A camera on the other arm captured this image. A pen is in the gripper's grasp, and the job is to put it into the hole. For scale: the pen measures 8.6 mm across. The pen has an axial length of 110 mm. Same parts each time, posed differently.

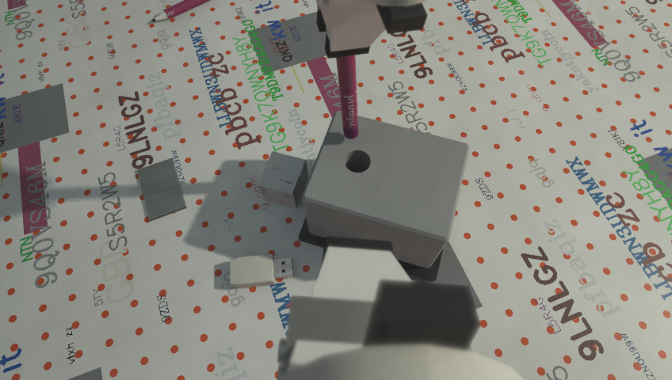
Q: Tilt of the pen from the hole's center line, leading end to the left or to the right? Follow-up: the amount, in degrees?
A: right, 3°
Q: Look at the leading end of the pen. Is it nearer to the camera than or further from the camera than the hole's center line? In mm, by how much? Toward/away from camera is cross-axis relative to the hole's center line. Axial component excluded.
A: further, 15.5 mm
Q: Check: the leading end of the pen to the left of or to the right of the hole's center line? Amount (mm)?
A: left, 4.5 mm
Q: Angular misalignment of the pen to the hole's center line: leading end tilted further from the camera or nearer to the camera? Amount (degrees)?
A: further, 2°
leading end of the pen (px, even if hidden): x=351, y=133
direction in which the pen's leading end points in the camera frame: [0.06, 0.41, 0.91]
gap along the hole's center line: 4.8 mm

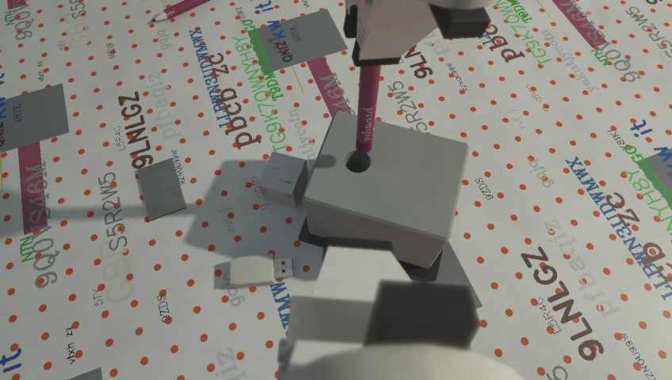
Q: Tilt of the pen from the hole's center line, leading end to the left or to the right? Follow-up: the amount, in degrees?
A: 0°
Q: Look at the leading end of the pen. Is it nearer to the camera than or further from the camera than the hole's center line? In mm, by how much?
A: further, 1.2 mm
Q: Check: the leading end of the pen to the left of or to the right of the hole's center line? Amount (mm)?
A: right, 2.7 mm
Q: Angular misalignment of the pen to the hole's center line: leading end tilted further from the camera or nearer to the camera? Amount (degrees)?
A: 0°
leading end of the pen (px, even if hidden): x=363, y=147
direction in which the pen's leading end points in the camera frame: [0.00, 0.43, 0.90]
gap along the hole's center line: 13.1 mm

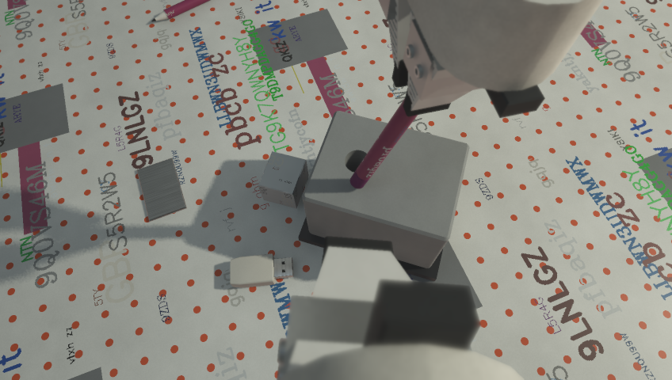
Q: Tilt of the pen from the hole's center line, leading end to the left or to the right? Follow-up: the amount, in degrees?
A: left, 18°
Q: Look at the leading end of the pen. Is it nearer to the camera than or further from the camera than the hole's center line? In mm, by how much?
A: nearer, 15.3 mm
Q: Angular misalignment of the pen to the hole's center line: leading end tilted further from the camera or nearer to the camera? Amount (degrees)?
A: nearer, 5°
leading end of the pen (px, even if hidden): x=356, y=182
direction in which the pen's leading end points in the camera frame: [-0.31, 0.46, 0.83]
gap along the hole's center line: 3.0 mm

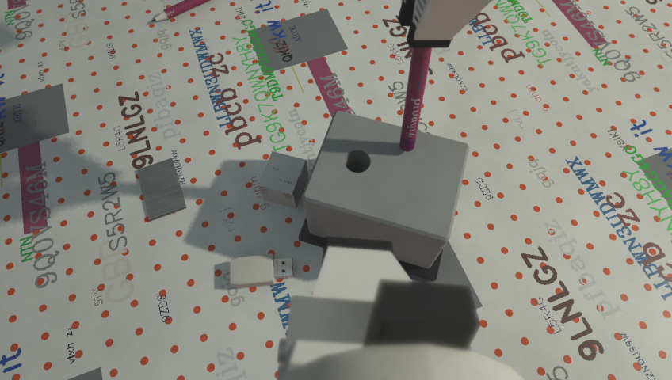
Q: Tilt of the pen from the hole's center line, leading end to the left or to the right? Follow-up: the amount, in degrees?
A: right, 3°
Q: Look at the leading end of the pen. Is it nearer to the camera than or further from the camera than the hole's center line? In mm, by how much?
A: further, 12.8 mm
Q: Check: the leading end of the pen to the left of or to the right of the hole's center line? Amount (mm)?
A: right, 26.3 mm
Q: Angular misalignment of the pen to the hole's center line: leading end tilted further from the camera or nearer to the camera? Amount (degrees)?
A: nearer, 8°
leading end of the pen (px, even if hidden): x=406, y=146
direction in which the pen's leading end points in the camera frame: [0.03, 0.56, 0.83]
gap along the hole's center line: 2.7 mm

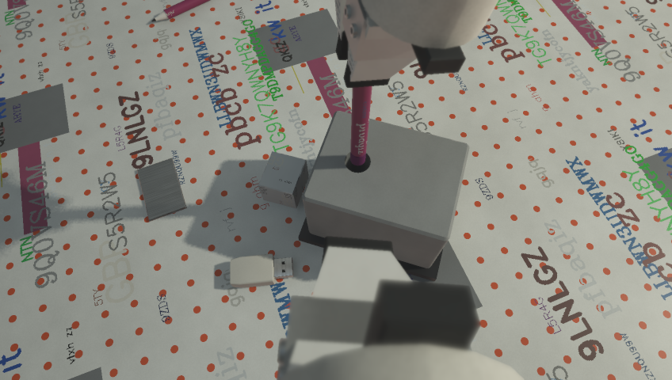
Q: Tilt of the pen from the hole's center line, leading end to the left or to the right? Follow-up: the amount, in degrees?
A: 0°
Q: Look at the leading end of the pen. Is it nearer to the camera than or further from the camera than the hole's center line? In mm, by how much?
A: 0.0 mm
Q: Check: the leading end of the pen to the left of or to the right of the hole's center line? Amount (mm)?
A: 0.0 mm
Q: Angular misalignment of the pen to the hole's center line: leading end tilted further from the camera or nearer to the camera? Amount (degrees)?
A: 0°
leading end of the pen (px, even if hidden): x=357, y=159
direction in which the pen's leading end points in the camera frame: [0.01, 0.44, 0.90]
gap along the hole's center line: 1.6 mm

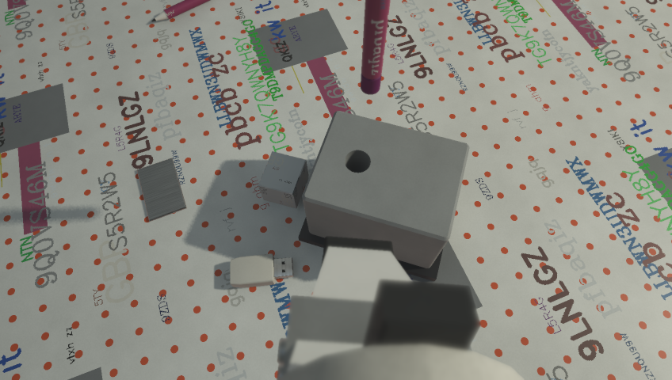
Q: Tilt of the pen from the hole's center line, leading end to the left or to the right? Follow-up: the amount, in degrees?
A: 0°
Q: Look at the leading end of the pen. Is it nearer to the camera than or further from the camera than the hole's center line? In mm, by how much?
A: further, 1.0 mm
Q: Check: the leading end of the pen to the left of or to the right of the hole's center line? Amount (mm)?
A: right, 3.5 mm
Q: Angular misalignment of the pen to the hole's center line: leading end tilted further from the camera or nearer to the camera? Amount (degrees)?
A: 0°
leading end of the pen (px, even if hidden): x=370, y=88
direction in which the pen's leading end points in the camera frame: [0.01, 0.44, 0.90]
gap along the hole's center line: 63.8 mm

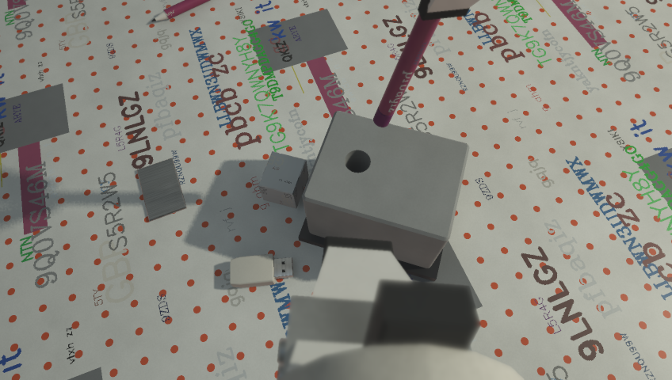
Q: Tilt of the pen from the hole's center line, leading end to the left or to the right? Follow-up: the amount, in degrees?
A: left, 12°
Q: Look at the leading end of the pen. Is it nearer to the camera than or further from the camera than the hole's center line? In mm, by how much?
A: further, 9.8 mm
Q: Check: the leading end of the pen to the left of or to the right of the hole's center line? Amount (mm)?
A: right, 10.3 mm
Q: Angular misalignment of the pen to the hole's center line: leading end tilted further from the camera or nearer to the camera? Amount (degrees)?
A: nearer, 4°
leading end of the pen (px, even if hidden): x=380, y=121
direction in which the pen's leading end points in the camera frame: [-0.20, 0.47, 0.86]
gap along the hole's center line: 26.7 mm

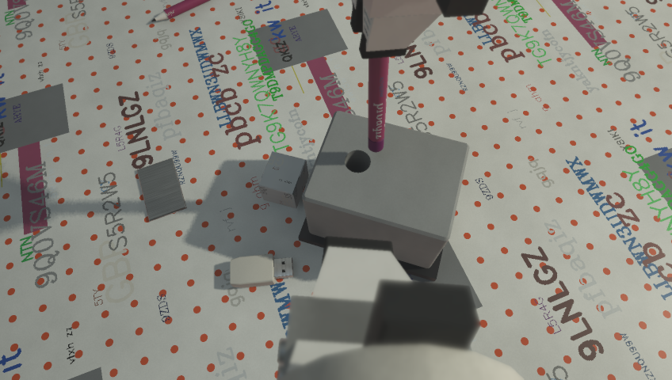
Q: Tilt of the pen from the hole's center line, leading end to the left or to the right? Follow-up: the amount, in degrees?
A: right, 3°
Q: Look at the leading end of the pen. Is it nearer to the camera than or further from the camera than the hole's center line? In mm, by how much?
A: further, 3.5 mm
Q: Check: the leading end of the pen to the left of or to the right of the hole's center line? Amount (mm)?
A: right, 9.3 mm
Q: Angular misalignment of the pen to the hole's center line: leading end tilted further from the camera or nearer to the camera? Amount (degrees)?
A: nearer, 2°
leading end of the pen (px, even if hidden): x=375, y=146
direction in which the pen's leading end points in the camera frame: [0.05, 0.47, 0.88]
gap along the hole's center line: 11.8 mm
